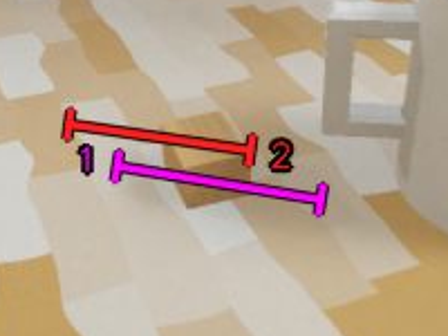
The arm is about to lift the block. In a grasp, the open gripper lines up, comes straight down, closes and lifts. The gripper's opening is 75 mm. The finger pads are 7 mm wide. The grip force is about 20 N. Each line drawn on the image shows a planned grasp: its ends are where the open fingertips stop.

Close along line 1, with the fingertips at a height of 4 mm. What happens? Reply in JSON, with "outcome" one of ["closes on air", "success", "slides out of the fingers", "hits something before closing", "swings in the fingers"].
{"outcome": "success"}
